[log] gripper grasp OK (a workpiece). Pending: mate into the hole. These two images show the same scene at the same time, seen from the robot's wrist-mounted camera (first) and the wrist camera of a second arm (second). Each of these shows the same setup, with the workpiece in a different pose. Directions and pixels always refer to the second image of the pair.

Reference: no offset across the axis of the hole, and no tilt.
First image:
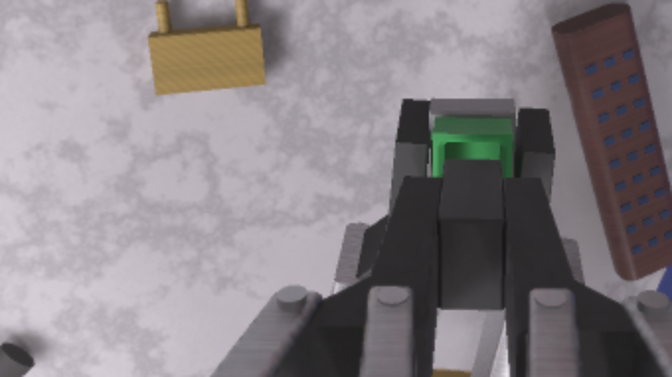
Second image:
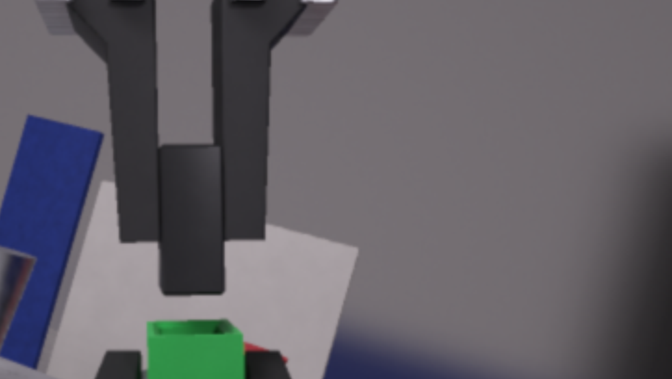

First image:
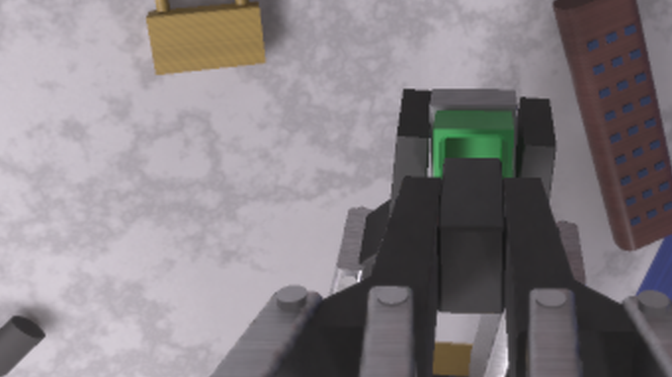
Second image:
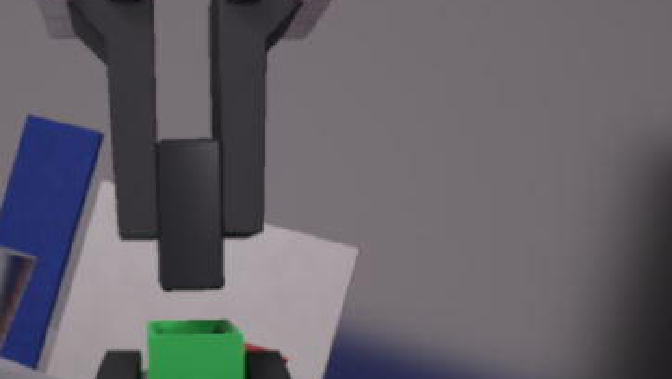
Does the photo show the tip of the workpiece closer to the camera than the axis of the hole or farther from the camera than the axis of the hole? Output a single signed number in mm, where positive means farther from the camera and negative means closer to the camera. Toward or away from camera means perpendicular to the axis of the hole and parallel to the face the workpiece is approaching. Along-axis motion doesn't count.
0.2

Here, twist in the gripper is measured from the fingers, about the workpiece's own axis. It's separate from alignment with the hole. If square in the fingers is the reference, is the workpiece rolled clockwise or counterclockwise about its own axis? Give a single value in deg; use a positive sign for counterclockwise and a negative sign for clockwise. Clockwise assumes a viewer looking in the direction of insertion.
0
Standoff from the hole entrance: 8.8 mm

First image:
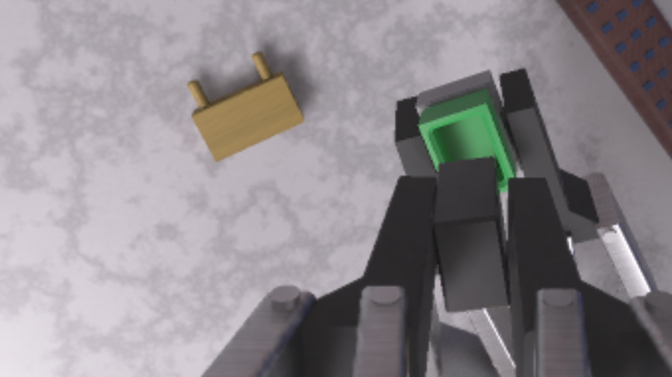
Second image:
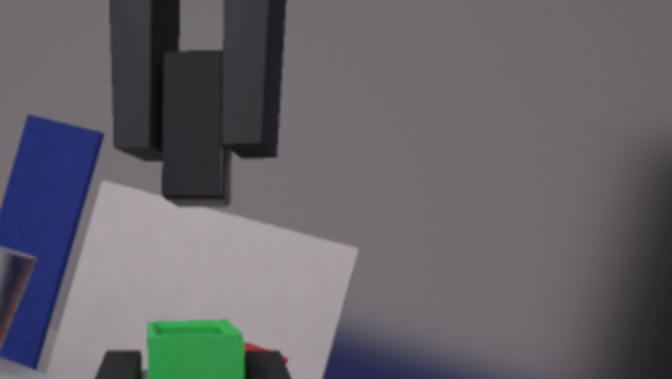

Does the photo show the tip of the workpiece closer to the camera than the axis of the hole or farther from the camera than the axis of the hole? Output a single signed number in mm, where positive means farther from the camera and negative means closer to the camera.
1.6

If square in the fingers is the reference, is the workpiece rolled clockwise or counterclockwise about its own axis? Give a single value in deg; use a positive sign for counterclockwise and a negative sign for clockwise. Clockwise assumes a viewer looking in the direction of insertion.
9
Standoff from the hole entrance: 27.2 mm

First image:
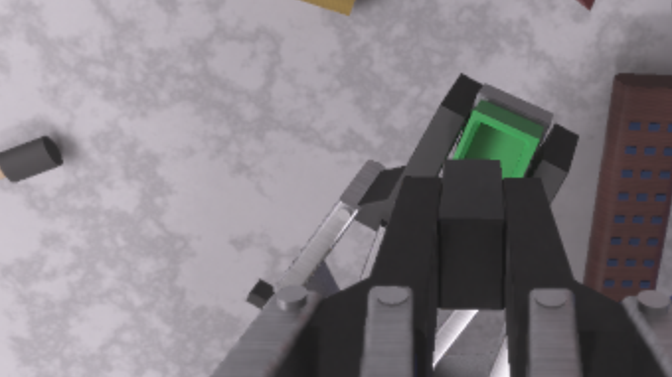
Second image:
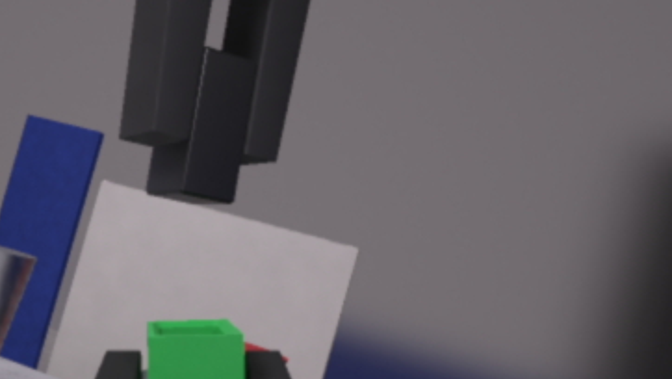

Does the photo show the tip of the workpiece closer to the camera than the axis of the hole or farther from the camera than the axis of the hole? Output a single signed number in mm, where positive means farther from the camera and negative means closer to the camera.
2.4

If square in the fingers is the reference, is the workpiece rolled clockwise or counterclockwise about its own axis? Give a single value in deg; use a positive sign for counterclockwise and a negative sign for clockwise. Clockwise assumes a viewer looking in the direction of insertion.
0
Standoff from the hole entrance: 28.1 mm

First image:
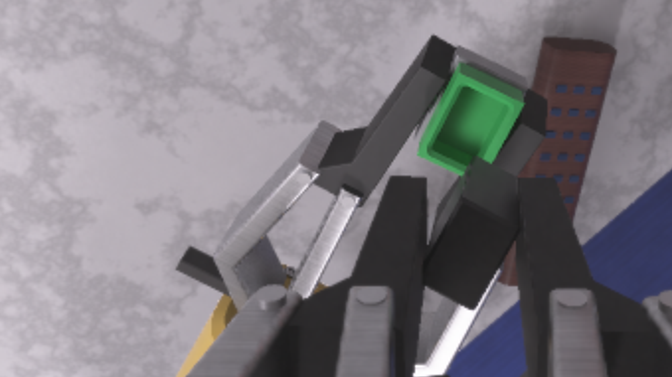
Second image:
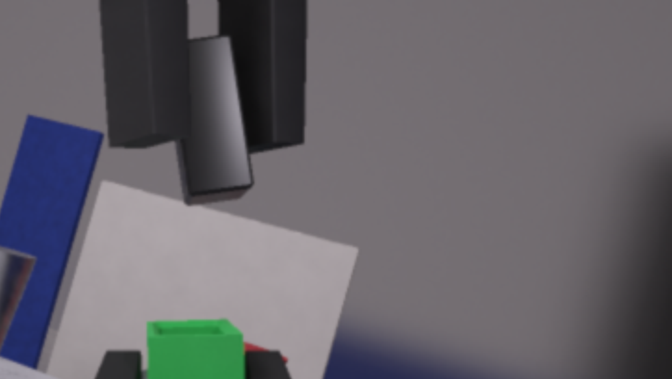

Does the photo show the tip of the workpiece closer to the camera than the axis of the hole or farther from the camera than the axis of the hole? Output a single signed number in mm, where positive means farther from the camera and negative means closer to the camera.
-5.5

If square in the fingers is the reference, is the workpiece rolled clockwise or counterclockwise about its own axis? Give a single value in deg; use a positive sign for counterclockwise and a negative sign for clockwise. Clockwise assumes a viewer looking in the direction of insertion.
-27
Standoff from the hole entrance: 27.9 mm
